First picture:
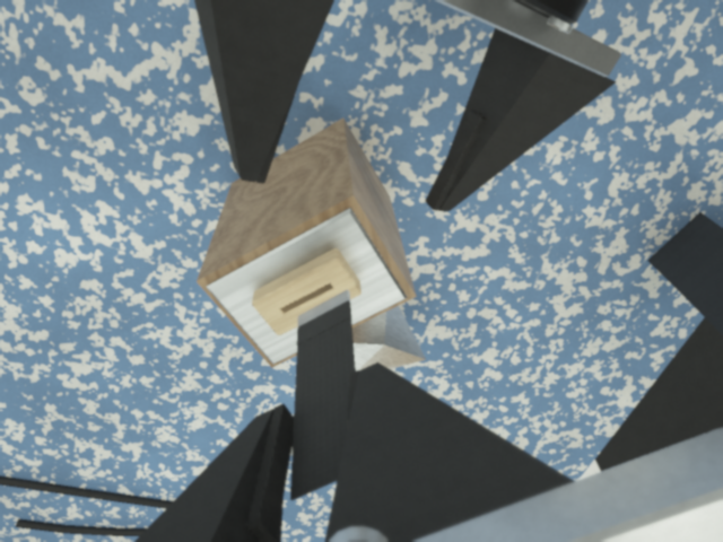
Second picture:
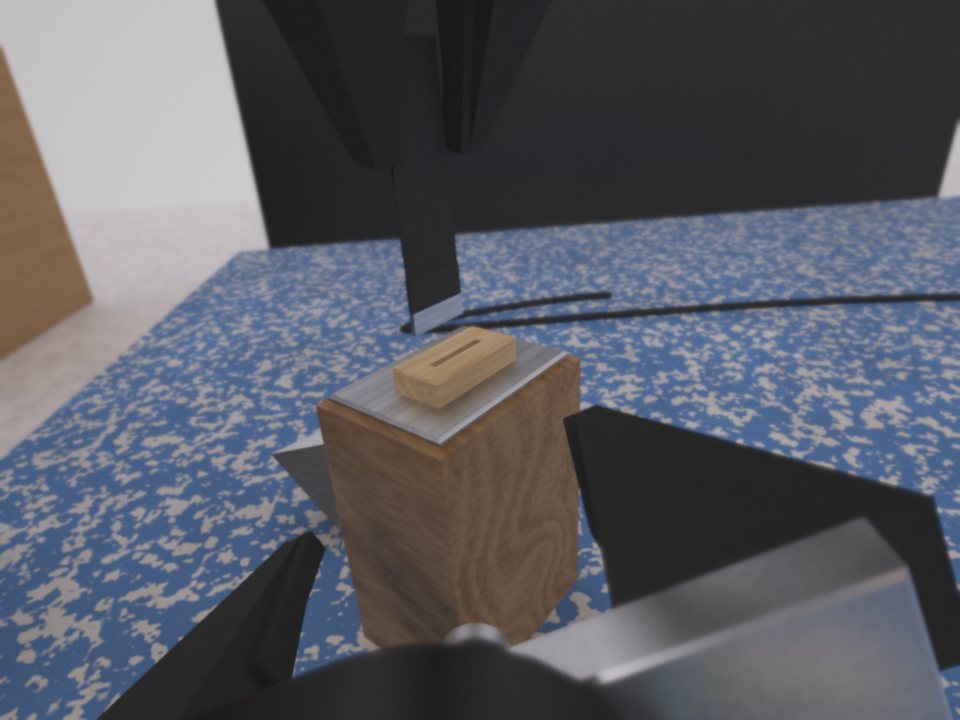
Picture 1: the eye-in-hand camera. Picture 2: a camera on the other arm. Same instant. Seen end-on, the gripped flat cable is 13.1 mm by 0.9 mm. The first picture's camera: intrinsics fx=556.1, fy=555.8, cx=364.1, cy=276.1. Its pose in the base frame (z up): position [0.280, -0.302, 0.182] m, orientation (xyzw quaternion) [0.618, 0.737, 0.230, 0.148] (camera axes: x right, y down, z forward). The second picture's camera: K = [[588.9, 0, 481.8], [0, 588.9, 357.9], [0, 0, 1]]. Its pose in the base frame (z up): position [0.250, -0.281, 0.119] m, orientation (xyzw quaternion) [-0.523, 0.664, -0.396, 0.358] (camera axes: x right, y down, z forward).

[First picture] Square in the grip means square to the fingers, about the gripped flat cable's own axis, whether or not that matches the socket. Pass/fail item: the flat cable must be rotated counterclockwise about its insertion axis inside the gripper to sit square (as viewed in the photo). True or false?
False

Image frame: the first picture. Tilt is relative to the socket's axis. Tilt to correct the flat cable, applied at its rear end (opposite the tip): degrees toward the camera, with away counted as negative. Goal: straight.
2°

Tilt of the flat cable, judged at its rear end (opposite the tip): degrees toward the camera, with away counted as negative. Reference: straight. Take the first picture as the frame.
-2°

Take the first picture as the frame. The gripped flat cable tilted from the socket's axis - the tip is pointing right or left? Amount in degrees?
0 degrees

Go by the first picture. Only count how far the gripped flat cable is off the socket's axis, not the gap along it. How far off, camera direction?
4.1 mm too close to the camera.

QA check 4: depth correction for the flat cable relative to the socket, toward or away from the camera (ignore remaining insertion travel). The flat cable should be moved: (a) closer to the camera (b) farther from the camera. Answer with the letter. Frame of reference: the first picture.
b
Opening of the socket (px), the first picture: (306, 299)
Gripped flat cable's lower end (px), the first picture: (323, 304)
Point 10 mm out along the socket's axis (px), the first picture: (305, 324)
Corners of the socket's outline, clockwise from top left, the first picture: (280, 309), (330, 283), (333, 288), (283, 314)
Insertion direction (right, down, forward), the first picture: [-0.07, -0.52, 0.85]
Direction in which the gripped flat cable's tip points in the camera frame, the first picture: [-0.07, -0.56, 0.83]
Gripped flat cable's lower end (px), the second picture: (438, 323)
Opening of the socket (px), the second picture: (456, 351)
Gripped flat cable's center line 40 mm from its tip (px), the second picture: (410, 80)
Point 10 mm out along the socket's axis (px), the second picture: (452, 303)
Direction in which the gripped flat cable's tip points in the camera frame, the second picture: [0.08, 0.92, 0.39]
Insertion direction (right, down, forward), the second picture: [0.06, 0.90, 0.43]
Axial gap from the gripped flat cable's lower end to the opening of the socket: 8.1 mm
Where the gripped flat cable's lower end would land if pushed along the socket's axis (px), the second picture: (442, 363)
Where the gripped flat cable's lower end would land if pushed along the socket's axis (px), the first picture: (323, 284)

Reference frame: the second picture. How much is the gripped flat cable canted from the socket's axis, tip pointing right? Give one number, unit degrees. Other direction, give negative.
+1
